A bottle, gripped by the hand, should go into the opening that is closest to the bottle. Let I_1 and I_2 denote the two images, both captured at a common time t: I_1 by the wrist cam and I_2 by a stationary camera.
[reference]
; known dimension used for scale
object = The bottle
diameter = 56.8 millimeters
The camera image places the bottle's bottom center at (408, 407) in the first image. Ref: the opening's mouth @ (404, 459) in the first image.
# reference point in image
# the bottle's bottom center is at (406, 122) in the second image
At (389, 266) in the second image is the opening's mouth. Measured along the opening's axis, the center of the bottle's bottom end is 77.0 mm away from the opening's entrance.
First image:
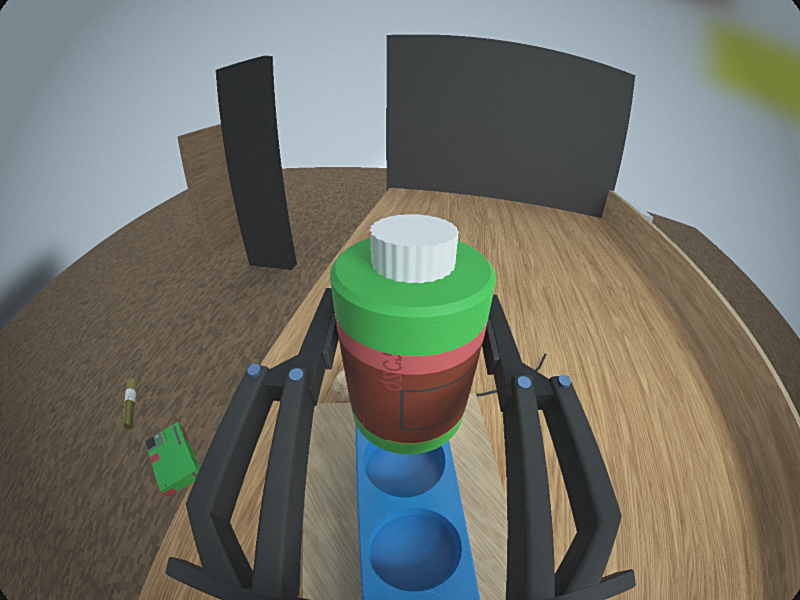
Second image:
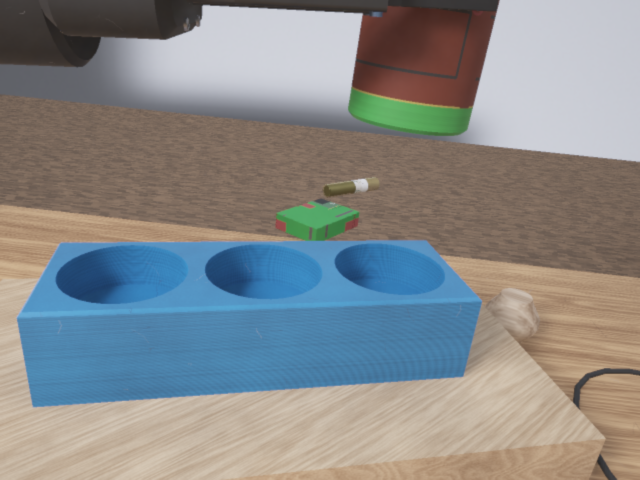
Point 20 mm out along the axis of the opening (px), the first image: (405, 448)
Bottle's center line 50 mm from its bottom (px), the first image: (410, 334)
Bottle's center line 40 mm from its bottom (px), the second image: (424, 32)
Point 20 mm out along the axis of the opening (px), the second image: (394, 232)
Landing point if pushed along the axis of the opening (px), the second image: (383, 266)
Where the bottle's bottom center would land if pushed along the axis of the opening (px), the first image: (404, 463)
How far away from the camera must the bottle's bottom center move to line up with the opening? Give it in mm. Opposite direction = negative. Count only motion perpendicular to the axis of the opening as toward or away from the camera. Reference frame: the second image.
0.9
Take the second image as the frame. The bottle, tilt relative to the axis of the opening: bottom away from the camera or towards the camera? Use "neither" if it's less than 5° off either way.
neither
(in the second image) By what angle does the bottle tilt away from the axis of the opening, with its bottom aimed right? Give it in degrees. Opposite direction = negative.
-3
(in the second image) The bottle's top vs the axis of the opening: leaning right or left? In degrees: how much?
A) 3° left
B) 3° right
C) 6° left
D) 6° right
B
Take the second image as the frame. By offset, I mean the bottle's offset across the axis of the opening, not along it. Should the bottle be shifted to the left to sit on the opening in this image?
No
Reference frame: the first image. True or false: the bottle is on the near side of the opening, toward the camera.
True
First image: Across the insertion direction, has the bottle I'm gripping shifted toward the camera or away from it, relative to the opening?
It has shifted toward the camera.
